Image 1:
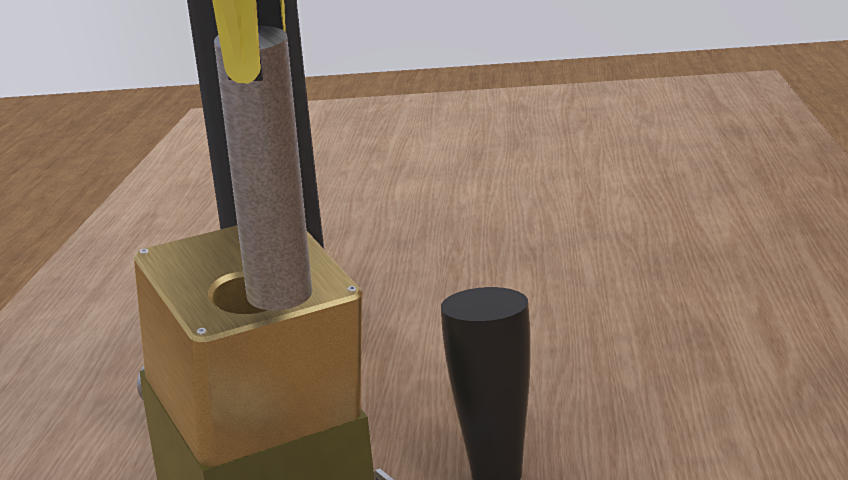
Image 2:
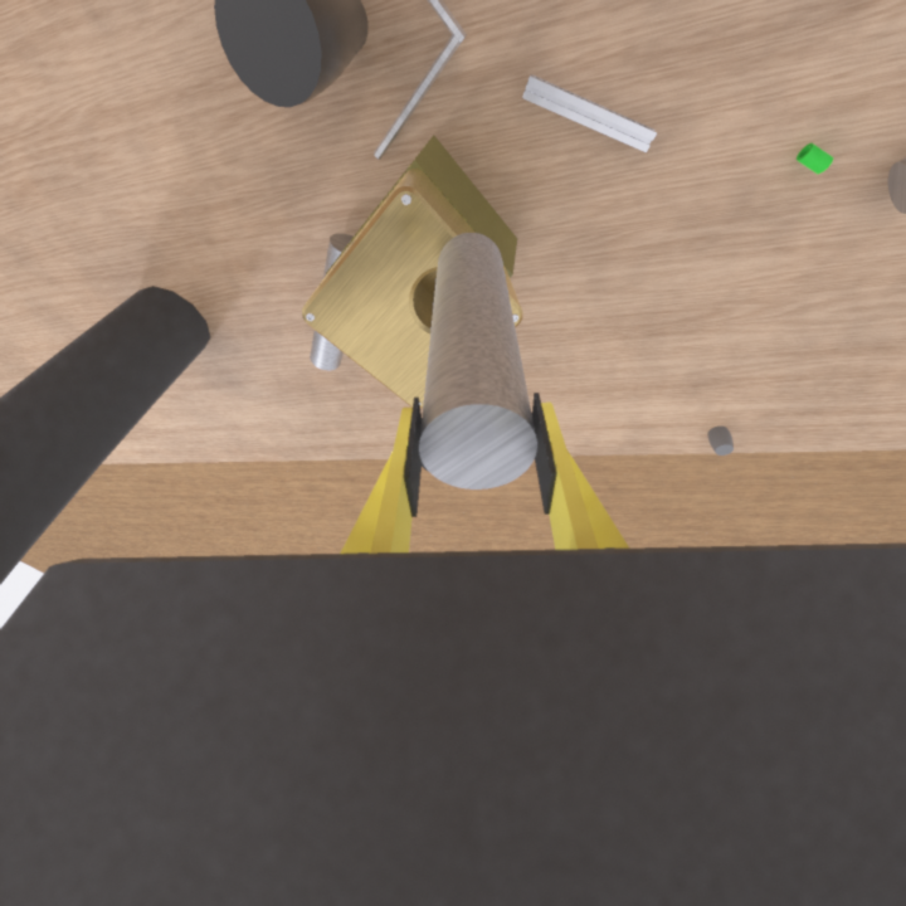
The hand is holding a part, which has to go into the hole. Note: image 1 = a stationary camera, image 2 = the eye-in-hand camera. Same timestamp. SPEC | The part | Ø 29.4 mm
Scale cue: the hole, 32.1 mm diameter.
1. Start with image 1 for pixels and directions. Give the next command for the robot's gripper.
Swing the part's back end 4 deg right and 3 deg to the near side, pivoting on its tip. Move the part 14.5 mm left and 18.6 mm to the far side. Then push it straight in.
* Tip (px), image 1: (279,293)
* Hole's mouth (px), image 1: (247,291)
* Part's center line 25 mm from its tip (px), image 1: (274,244)
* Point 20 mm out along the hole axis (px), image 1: (245,255)
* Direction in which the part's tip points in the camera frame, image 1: [0.05, 0.87, 0.48]
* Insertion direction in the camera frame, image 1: [-0.03, 0.85, 0.53]
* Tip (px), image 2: (470,267)
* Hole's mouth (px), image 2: (444,303)
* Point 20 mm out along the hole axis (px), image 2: (444,318)
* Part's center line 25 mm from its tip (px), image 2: (471,290)
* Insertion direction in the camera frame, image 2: [-0.01, -0.63, 0.77]
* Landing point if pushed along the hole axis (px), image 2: (468,260)
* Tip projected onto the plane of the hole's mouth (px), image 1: (280,313)

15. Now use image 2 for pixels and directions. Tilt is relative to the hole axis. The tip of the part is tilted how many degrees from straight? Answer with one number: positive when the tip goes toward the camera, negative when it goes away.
+5°

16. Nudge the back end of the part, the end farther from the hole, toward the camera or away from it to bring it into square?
Toward the camera
